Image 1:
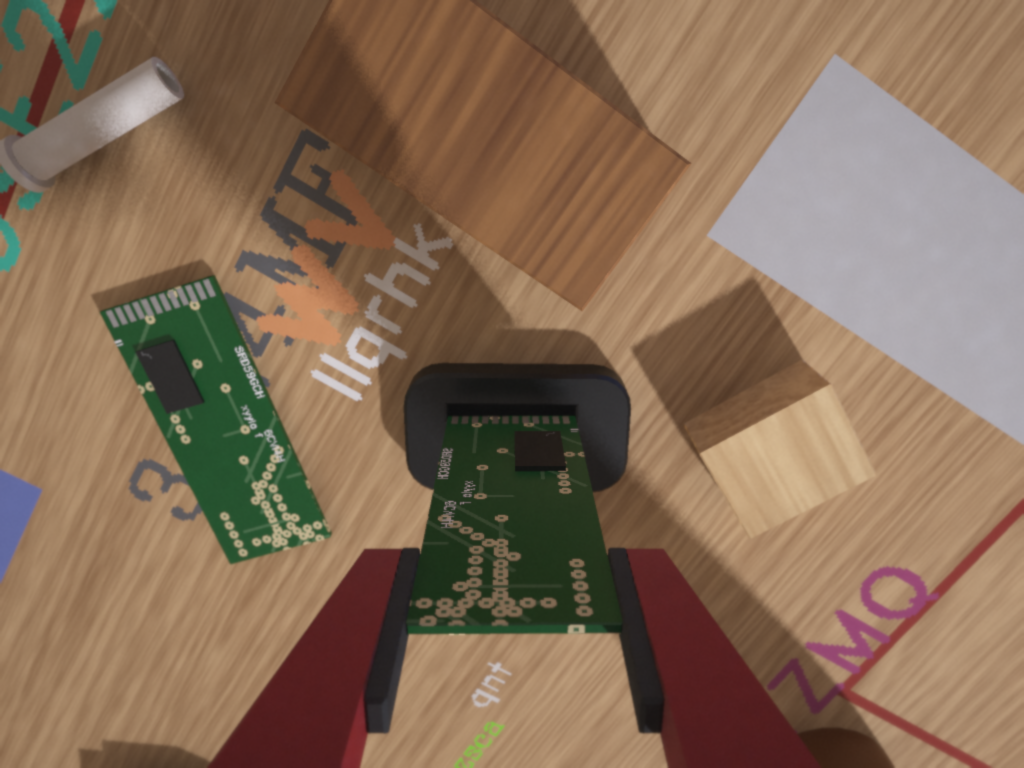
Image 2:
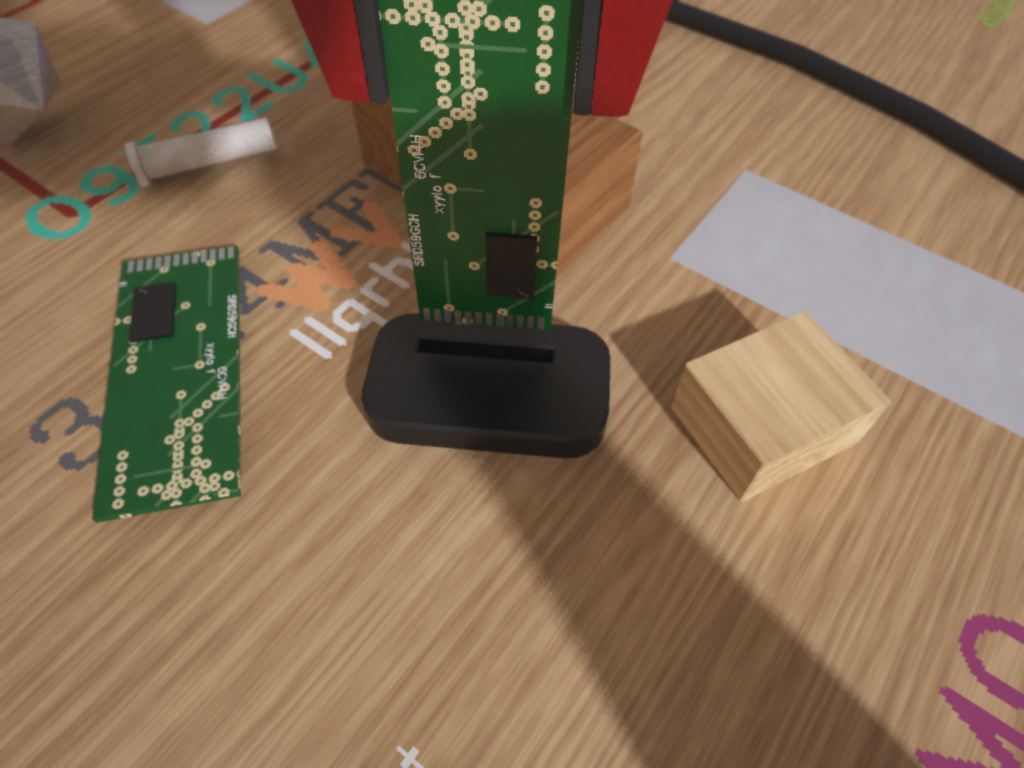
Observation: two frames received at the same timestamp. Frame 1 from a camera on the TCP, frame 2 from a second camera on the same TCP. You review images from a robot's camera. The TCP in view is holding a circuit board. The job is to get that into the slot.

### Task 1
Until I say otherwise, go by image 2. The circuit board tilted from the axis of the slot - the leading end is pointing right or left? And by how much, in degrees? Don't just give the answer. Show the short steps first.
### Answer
Leading end at (485, 323)
50 mm back along its center line: (481, 92)
If it were straight, that would be at (477, 95)
The difference has a component of 3.7 px right
At about 7.21 px/mm, that's 3.7 / 7.21 = 0.5 mm
Its tail end leans asin(0.5 / 50) = 1° that way, so its leading end points left
=> left, 1°
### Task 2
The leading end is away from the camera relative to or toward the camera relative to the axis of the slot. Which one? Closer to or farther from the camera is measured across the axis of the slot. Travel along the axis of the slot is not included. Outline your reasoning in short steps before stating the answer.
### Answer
Image 2: leading end at (485, 323), slot at (485, 349)
Image 1: leading end at (511, 419), slot at (511, 412)
Let g be the gap along the axis, d the offset away from image 2's camera, and s the offset to the right in image 2
s ≈ 0.3 mm
In image 2 it looks 5.1 mm out along the axis: 0.6 g + 0.8 d = 5.1
In image 1 it looks 1.3 mm out along the axis: 0.39 g - 0.91 d - 0.13 s = 1.3
Solving: g = 6.7 mm, d = 1.4 mm
=> away
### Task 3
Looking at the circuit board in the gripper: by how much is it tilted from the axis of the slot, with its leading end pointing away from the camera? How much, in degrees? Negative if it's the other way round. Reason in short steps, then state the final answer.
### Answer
If it were straight, the circuit board would be seen about 39° from end-on
It's seen about 40° from end-on
Its tail end leans 40 - 39 = 1° away from the camera, so its leading end points toward the camera
=> -1
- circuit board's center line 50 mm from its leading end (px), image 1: (513, 559)
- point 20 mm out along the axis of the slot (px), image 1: (510, 455)
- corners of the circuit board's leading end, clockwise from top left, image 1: (448, 416), (575, 415), (574, 422), (448, 423)
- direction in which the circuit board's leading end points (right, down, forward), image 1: [-0.01, -0.33, 0.94]
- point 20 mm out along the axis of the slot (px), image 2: (482, 282)
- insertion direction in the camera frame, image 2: [-0.01, 0.57, 0.82]
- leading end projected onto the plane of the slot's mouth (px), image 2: (486, 343)
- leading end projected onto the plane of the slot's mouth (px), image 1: (511, 406)
